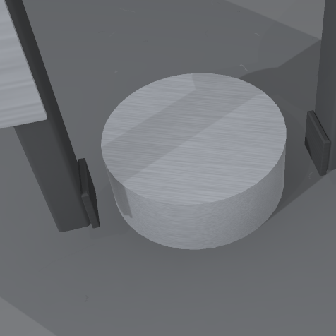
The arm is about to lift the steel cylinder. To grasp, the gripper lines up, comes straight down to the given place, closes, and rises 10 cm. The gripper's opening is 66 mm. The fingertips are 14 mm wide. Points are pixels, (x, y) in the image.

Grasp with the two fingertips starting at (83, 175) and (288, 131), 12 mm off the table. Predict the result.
It's held firmly, and lifts cleanly.
